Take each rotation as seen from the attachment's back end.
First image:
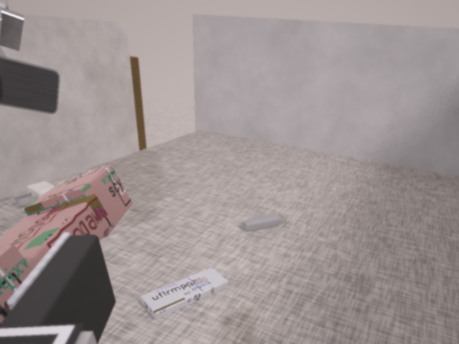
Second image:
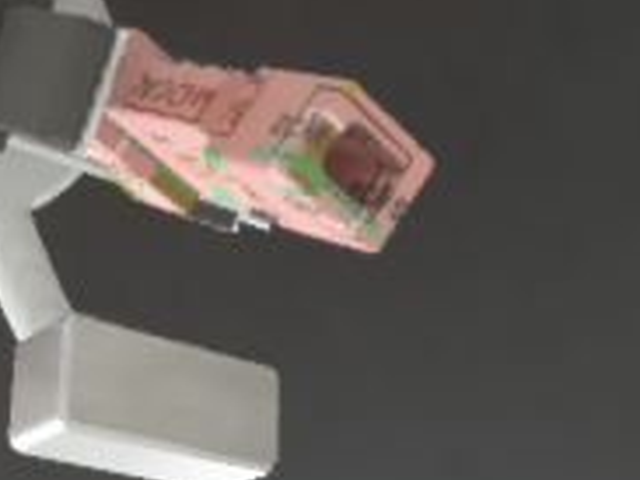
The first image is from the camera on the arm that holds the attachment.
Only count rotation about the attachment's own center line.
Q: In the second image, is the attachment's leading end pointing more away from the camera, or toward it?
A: Toward
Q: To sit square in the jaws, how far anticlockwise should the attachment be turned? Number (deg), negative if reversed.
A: -18
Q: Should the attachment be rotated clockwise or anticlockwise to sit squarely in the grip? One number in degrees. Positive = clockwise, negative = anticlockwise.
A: 18
